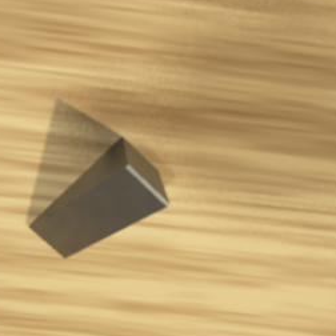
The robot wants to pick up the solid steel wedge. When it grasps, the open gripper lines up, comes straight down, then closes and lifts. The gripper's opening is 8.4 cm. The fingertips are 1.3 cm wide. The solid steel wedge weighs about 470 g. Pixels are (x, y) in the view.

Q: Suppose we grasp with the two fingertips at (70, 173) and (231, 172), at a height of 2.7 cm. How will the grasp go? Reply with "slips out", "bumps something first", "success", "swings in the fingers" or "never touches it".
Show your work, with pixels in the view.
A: Way in: clear.
The fingers overlap it by 2.1 cm from their tips.
They meet a corner or a slope.
That's too steep for friction to hold.
Answer: slips out
